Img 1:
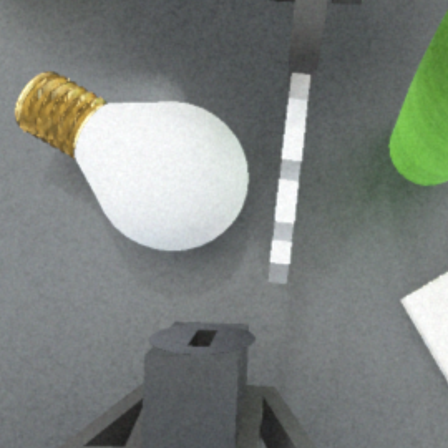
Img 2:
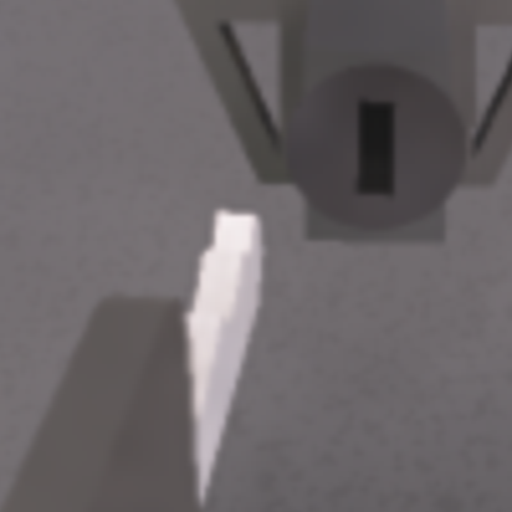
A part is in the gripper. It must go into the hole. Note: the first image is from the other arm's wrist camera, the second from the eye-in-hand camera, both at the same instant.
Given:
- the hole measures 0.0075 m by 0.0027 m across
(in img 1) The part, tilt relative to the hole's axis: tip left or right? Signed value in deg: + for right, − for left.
-4
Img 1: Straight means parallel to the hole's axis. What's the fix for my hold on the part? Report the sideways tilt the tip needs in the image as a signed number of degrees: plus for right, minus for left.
4°
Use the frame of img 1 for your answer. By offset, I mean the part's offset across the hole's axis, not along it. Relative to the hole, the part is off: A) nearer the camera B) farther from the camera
B
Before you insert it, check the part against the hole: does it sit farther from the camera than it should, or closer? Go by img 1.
Farther
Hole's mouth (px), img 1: (203,338)
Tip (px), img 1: (277,281)
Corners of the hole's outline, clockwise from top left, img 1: (197,329), (218,330), (209,347), (186,346)
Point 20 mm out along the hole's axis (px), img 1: (209,179)
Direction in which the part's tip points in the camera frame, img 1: [-0.12, 0.99, 0.04]
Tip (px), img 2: (244,237)
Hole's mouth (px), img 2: (376,148)
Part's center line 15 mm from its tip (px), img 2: (207,354)
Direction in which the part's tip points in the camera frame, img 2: [0.06, -0.36, 0.93]
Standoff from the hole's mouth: 7 mm
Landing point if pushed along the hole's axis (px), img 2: (252,192)
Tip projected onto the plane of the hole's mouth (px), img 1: (274,332)
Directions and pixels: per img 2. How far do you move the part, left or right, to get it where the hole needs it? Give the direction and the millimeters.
9 mm right
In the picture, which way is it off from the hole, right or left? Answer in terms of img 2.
left
